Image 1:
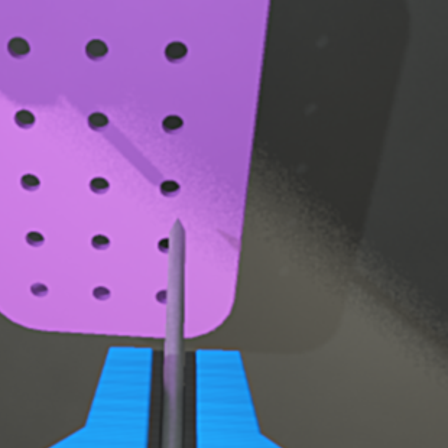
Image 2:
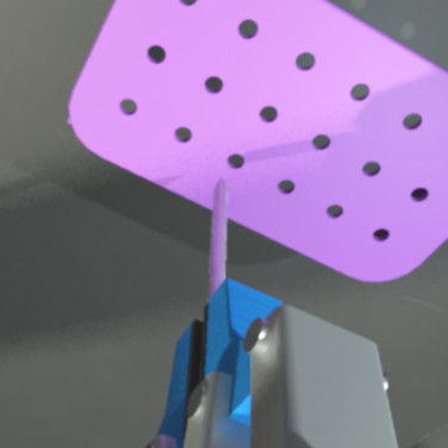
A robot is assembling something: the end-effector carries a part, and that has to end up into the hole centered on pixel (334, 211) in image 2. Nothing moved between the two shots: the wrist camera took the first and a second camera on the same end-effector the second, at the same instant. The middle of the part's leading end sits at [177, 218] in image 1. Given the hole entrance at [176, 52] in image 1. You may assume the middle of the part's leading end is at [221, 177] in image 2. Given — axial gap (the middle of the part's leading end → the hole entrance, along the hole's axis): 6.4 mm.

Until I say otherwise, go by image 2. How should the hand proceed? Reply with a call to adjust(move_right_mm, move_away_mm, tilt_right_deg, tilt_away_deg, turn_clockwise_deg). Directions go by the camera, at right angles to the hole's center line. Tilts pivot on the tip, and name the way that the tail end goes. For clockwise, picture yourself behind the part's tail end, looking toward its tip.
adjust(25.0, 17.0, 1, -1, 0)

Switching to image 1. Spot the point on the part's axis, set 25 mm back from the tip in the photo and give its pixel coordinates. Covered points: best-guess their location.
[175, 304]

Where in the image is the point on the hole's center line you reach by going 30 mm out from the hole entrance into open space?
[169, 137]

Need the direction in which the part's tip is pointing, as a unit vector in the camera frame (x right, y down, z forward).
[0.09, -0.64, 0.77]

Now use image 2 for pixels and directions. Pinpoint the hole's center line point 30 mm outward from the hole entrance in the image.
[351, 296]

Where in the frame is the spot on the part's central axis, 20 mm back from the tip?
[218, 232]

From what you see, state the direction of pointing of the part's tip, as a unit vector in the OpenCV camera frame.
[0.09, -0.64, 0.77]

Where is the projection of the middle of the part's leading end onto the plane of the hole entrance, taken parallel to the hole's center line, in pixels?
[221, 162]

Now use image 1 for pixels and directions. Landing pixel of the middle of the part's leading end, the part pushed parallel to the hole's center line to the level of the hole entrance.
[178, 200]
